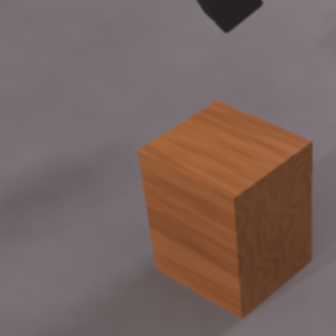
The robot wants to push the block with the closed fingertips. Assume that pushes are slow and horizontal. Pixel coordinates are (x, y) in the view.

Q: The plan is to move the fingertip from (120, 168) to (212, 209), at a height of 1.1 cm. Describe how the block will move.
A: It slides, and turns clockwise by about 15° (seen from above).
